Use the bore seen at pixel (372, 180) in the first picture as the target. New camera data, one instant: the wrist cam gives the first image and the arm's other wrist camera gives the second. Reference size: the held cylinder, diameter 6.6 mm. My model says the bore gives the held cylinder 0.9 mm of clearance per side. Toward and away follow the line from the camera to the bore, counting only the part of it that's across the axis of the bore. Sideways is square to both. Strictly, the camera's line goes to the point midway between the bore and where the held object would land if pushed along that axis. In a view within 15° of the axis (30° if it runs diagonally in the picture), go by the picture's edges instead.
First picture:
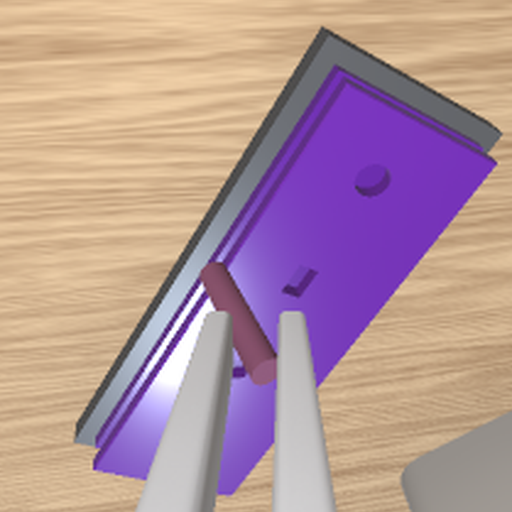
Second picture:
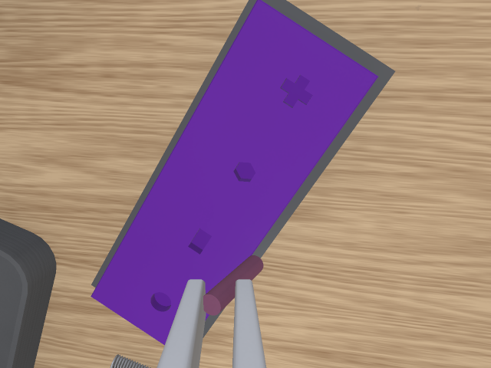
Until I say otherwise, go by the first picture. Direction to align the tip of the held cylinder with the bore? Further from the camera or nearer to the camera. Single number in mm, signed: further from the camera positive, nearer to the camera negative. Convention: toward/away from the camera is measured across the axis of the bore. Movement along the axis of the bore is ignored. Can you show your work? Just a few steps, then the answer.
The first picture: tip at (213, 273), bore at (372, 180)
The second picture: tip at (254, 263), bore at (160, 302)
Let g be the gap along the axis, d the offset away from the first picture's camera, and s the offset to the right in the first picture
s ≈ -40.9 mm
In the first picture it looks 0.8 mm out along the axis: 0.59 g + 0.78 d + 0.2 s = 0.8
In the second picture it looks -28.7 mm out along the axis: 0.62 g - 0.53 d + 0.58 s = -28.7
Solving: g = 1.1 mm, d = 10.7 mm
=> -10.7
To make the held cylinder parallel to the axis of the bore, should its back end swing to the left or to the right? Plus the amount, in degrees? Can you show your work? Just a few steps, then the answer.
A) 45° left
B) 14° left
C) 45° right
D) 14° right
Tip at (213, 273)
30 mm back along its center line: (264, 368)
If it were straight, that would be at (224, 374)
The difference has a component of 38.8 px to the right
At about 5.26 px/mm, that's 38.8 / 5.26 = 7.4 mm
Its back end leans asin(7.4 / 30) = 14° that way, so its tip points to the left
=> B
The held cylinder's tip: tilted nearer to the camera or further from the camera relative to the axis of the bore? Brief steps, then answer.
If it were straight, the held cylinder would be seen about 39° from end-on
It's seen about 44° from end-on
Its back end leans 44 - 39 = 5° further from the camera, so its tip points nearer to the camera
=> Nearer
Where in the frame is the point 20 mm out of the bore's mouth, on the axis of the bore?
(402, 232)
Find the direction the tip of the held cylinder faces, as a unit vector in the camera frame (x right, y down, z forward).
[-0.43, -0.48, 0.76]
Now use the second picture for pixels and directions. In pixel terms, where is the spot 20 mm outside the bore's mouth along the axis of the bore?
(138, 333)
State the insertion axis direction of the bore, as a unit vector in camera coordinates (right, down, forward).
[0.18, -0.26, 0.95]
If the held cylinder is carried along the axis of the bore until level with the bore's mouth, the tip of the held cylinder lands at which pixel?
(255, 262)
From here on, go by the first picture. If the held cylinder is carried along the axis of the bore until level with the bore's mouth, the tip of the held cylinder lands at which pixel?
(212, 270)
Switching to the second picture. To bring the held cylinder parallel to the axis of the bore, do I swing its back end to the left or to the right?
Right
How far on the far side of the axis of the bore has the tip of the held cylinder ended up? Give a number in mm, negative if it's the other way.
-34.9
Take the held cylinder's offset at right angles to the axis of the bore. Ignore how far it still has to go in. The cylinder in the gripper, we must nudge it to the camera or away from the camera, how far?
Away from the camera, 34.9 mm.
